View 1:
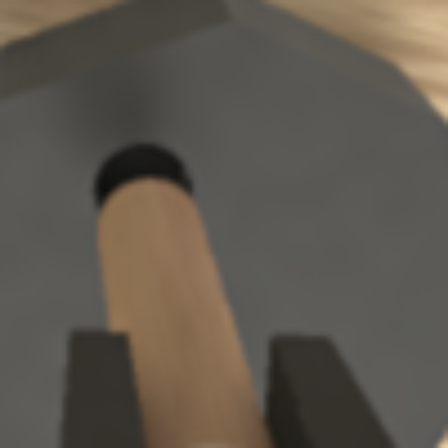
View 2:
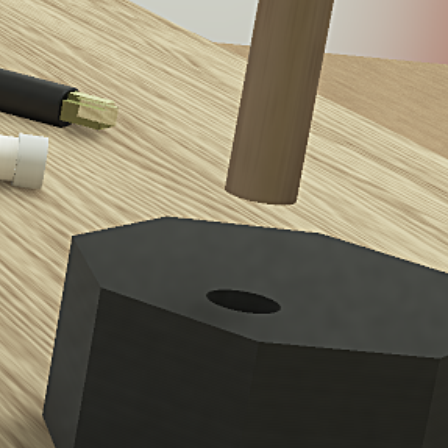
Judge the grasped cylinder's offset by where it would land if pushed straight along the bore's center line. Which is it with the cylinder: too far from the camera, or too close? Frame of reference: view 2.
Too close to the camera, 1.2 mm.
